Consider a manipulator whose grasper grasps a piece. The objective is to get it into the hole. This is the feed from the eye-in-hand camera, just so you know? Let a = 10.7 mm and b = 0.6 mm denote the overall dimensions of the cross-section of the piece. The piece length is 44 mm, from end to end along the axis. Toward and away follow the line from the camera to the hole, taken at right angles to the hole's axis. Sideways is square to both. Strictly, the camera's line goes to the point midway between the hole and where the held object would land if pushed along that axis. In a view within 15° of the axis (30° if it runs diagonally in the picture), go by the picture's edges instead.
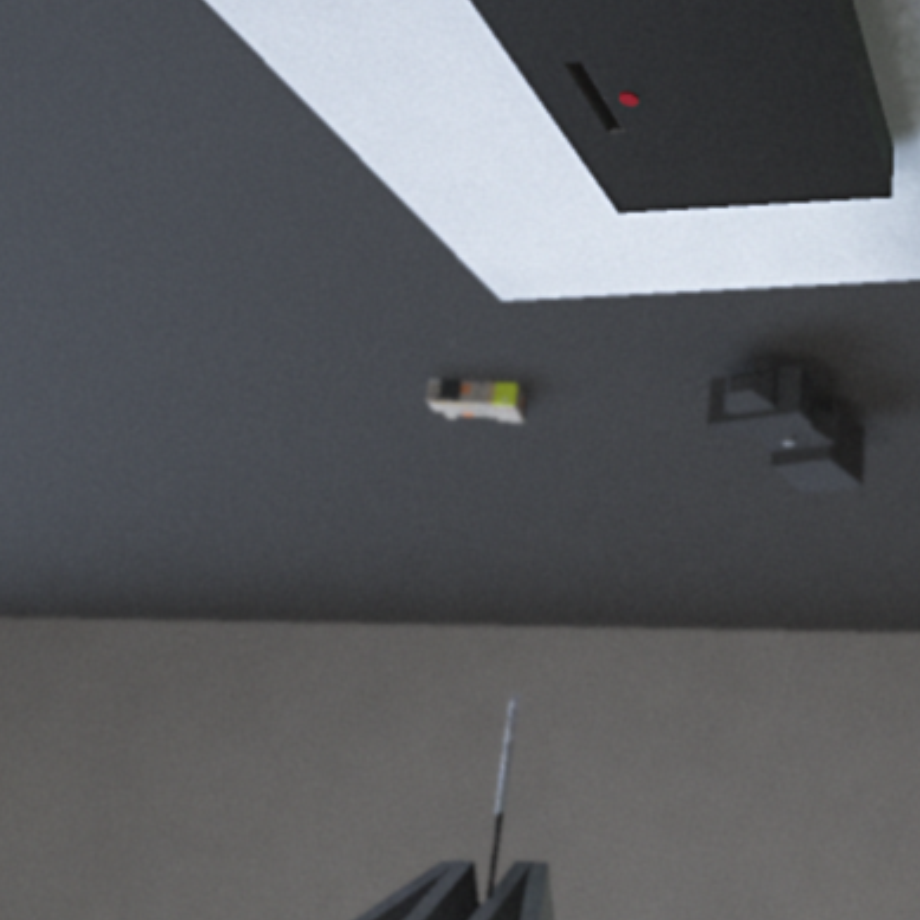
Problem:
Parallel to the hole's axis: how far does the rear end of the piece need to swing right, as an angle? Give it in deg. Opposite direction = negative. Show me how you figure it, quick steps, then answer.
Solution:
Tip at (514, 700)
10 mm back along its center line: (499, 813)
If it were straight, that would be at (501, 813)
The difference has a component of 1.3 px left
At about 11.98 px/mm, that's 1.3 / 11.98 = 0.1 mm
Its rear end leans asin(0.1 / 10) = 1° that way, so its tip points right
=> 1
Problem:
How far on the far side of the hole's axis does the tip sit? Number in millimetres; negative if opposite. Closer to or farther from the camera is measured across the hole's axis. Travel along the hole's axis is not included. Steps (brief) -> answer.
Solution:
Tip at (514, 700), hole at (595, 99)
Gap along the axis ≈ 66.7 mm
Pushed straight in, it lands at (588, 87)
Its miss has a component of 10.4 px towards the camera
Scale that way ≈ 5.59 px/mm
Offset = 10.4 / 5.59 = 1.9 mm
=> -1.9
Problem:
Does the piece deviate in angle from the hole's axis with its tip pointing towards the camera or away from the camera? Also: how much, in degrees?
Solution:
Towards, 2°
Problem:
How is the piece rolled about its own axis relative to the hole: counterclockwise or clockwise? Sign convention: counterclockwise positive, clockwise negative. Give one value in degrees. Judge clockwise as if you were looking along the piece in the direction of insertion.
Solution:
-28
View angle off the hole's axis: 55°
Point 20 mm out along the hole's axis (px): (576, 260)
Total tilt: 3°
